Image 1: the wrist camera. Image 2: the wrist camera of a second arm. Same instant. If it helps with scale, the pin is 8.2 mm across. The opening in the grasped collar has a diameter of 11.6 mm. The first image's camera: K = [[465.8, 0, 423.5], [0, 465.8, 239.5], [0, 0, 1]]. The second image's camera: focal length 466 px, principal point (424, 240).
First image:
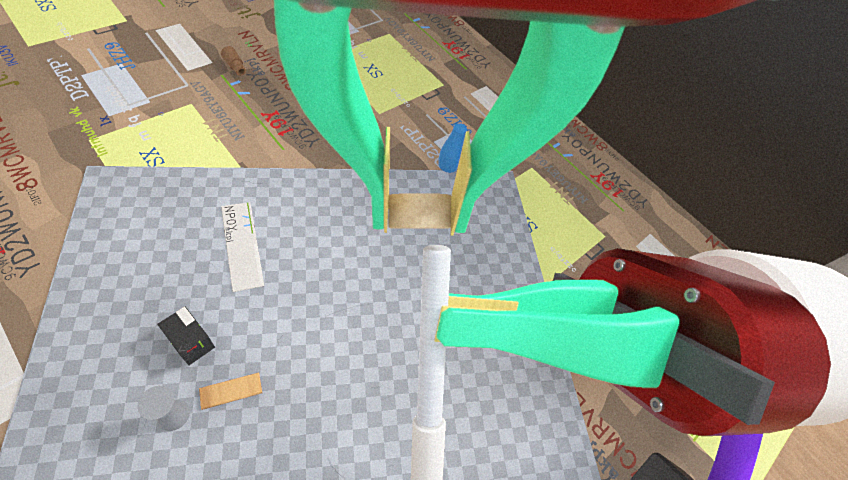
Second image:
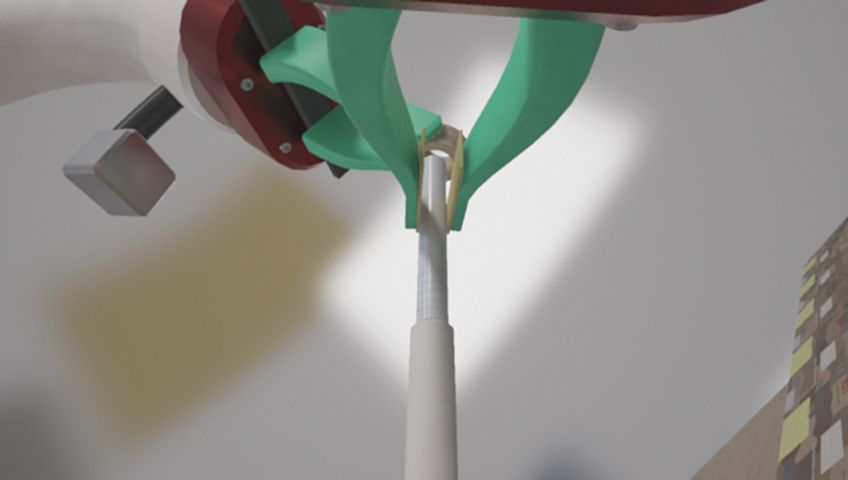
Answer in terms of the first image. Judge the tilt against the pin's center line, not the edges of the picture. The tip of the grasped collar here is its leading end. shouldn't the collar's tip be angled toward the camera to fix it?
no
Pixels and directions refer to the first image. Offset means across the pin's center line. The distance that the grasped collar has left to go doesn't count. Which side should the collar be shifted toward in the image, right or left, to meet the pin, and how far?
Right, 5 mm
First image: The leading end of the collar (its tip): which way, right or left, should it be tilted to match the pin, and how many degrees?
Left, 2°
